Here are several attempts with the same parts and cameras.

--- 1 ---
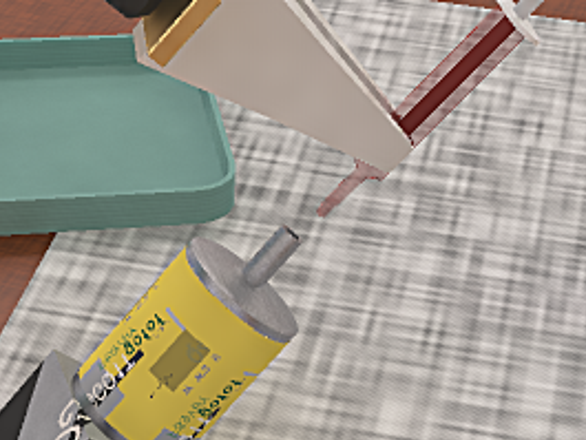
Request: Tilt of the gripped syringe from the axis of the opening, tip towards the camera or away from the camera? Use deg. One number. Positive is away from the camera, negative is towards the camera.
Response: 5
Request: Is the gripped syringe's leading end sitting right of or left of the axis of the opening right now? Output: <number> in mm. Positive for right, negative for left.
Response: 2.4
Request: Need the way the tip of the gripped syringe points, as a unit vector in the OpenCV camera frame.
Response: [-0.68, 0.61, 0.41]
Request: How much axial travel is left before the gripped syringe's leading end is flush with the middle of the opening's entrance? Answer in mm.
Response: 11.0 mm

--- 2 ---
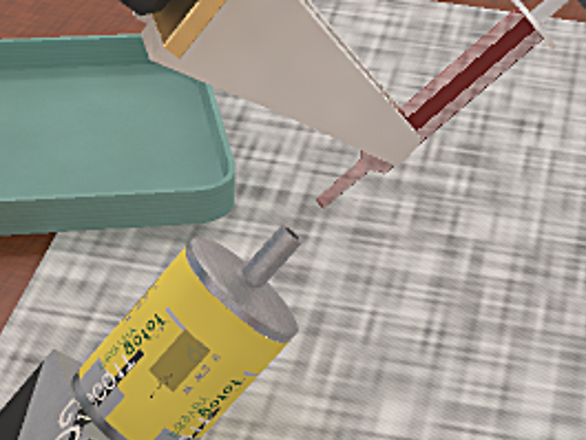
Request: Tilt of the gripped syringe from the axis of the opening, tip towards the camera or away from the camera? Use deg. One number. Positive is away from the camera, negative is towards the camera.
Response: -4
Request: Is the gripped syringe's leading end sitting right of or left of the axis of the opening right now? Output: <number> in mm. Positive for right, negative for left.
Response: 0.2
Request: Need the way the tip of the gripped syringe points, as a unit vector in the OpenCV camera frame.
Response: [-0.76, 0.60, 0.26]
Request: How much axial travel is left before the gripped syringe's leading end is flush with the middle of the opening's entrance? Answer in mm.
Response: 13.2 mm

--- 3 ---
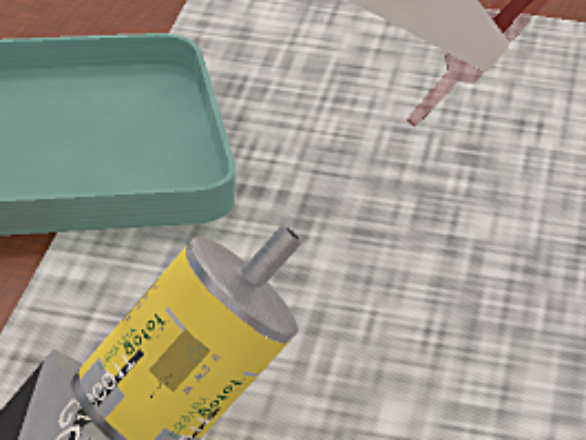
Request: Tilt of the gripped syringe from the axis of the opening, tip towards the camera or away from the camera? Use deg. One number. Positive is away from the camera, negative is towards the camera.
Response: 0
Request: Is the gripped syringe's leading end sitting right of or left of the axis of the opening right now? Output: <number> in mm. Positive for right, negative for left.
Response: 4.6
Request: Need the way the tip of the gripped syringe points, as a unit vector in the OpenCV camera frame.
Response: [-0.66, 0.67, 0.34]
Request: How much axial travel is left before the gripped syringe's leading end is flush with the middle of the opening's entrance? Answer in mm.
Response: 50.5 mm

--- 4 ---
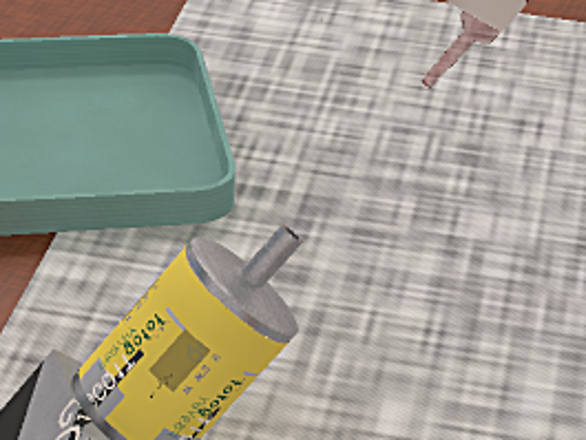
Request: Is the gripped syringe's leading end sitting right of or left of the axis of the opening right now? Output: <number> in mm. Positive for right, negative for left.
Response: 0.0
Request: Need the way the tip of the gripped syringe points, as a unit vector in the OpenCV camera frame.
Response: [-0.66, 0.67, 0.34]
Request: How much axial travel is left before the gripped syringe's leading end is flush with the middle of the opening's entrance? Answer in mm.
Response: 63.0 mm

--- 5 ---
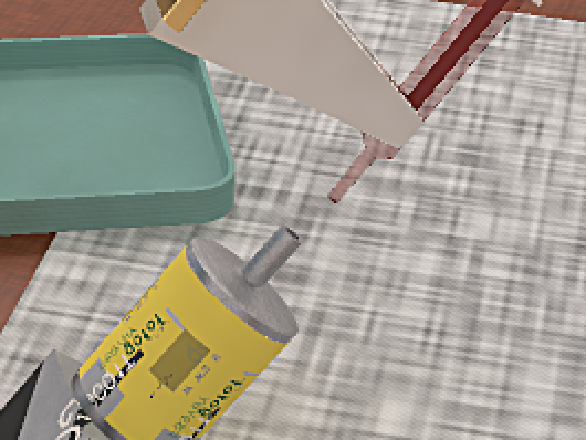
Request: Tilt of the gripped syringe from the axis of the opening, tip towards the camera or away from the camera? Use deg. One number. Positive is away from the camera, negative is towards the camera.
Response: 0
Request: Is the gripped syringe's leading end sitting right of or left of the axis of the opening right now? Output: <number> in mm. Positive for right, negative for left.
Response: 2.2
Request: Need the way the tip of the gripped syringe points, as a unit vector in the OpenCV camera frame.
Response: [-0.63, 0.70, 0.34]
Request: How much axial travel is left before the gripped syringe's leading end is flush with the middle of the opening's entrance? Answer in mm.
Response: 17.7 mm
